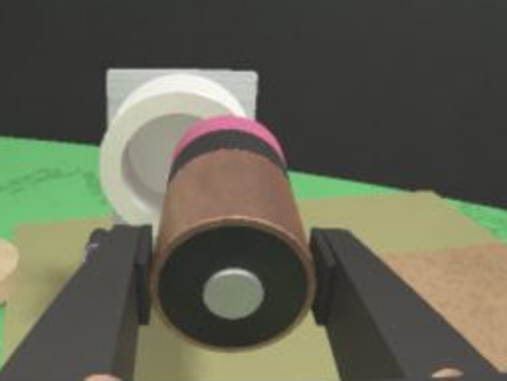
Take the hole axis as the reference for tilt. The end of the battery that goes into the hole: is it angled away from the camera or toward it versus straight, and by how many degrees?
Toward the camera, 3°
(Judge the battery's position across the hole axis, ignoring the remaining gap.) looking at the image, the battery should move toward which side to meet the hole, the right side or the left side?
the left side
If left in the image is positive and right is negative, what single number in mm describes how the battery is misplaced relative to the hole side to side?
-14 mm
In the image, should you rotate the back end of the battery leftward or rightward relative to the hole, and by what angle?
Rightward, 2°
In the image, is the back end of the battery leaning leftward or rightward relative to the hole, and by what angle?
Leftward, 2°
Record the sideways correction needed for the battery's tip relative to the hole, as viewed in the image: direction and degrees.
Left, 2°
